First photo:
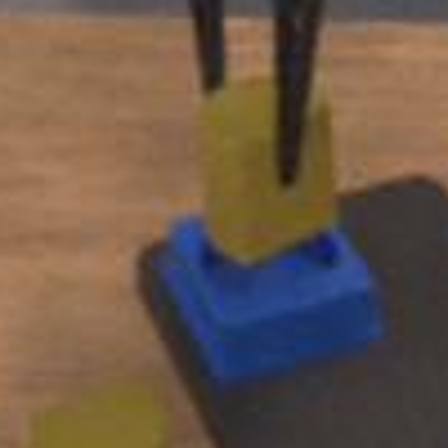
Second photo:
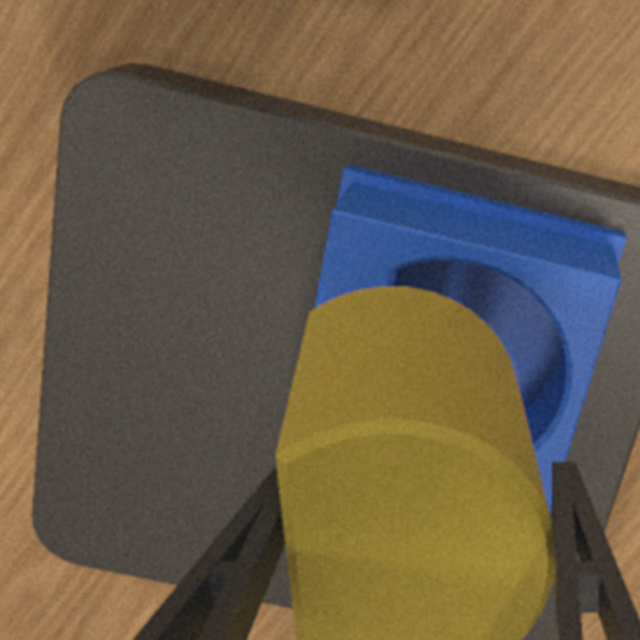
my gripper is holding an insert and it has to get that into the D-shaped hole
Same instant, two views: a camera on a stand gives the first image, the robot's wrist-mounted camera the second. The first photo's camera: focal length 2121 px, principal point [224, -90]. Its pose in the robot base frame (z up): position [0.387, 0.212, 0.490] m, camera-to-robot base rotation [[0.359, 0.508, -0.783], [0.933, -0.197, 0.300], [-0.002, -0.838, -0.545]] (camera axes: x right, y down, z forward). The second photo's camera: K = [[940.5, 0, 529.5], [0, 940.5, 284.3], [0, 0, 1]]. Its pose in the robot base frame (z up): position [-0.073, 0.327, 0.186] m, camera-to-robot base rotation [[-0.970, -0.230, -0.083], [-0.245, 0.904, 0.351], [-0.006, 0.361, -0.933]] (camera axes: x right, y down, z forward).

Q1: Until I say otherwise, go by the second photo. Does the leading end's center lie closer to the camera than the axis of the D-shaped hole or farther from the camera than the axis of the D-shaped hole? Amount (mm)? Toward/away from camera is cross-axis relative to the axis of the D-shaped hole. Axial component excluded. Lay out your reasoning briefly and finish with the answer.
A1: The second photo: leading end at [392, 401], D-shaped hole at [447, 375]
The first photo: leading end at [272, 228], D-shaped hole at [269, 253]
Let g be the gap along the axis, d the offset away from the second photo's camera, and s the offset to the right in the second photo
s ≈ -7.9 mm
In the second photo it looks 5.7 mm out along the axis: 0.46 g + 0.89 d + 0.05 s = 5.7
In the first photo it looks 7.5 mm out along the axis: 0.74 g + 0.25 d + 0.62 s = 7.5
Solving: g = 17.5 mm, d = -2.2 mm
Answer: Closer, 2.2 mm
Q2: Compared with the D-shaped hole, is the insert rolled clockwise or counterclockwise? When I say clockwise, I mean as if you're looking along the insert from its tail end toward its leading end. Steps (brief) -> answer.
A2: Across its leading end, its midline runs from [298, 406] to [483, 395]
Matched to the D-shaped hole, that would run from [299, 386] to [481, 415]
So it's rolled about 14° counterclockwise
Answer: Counterclockwise
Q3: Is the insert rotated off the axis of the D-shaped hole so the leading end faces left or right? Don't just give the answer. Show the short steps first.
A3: Leading end at [392, 401]
30 mm back along its center line: [389, 510]
If it were straight, that would be at [359, 510]
The difference has a component of 29.4 px right
At about 7.7 px/mm, that's 29.4 / 7.7 = 3.8 mm
Its tail end leans asin(3.8 / 30) = 7° that way, so its leading end points left
Answer: Left
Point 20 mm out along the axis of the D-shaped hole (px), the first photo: [270, 204]
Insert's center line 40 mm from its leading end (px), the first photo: [264, 118]
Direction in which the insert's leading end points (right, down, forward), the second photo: [-0.12, -0.36, 0.92]
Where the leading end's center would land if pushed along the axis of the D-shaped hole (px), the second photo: [406, 354]
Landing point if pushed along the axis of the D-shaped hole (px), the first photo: [272, 270]
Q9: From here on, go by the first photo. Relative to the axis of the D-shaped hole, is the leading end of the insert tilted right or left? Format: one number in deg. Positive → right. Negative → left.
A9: 4
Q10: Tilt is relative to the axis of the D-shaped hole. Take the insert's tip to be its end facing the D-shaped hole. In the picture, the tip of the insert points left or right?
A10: right
